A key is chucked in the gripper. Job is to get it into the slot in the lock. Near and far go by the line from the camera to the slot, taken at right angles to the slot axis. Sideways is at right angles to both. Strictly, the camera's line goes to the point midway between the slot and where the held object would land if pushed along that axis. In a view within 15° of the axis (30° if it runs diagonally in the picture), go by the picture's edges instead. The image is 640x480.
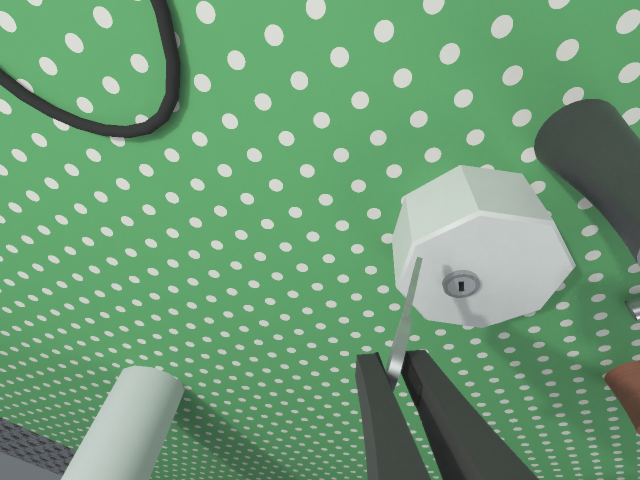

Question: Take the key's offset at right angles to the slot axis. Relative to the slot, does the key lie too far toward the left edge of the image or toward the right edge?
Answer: It lies too far toward the left edge.
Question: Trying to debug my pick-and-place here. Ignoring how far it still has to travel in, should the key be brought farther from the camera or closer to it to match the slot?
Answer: Farther
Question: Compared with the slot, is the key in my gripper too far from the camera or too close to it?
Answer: It's too close to the camera.
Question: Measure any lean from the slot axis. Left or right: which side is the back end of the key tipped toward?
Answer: Left
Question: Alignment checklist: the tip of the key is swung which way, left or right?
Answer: right
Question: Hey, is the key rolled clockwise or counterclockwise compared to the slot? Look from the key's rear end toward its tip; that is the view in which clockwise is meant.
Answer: clockwise
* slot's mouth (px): (461, 286)
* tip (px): (419, 259)
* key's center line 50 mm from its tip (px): (391, 374)
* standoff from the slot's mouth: 18.0 mm
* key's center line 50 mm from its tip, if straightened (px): (438, 377)
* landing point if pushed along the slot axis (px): (414, 230)
